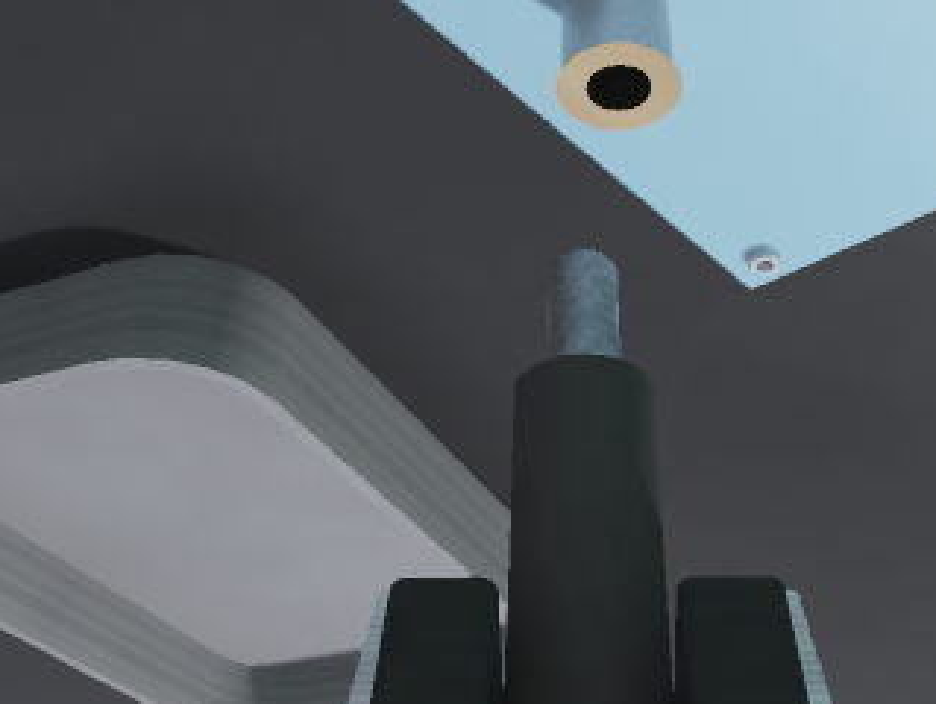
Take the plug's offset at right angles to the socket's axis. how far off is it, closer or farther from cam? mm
farther, 4.1 mm
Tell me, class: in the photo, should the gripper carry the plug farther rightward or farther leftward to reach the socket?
It should carry it farther rightward.
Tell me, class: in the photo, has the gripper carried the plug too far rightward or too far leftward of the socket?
It has carried it too far leftward.
